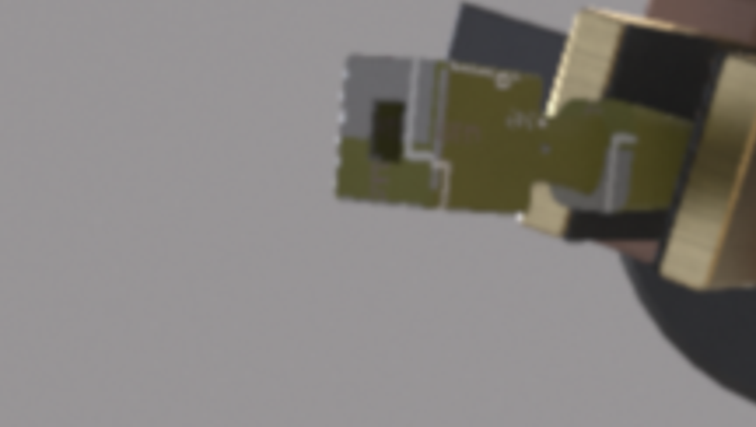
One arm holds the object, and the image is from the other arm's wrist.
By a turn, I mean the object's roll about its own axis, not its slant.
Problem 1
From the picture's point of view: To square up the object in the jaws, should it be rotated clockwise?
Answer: Yes
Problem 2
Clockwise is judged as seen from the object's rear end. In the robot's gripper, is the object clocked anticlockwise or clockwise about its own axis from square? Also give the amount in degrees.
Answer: Clockwise, 13 deg
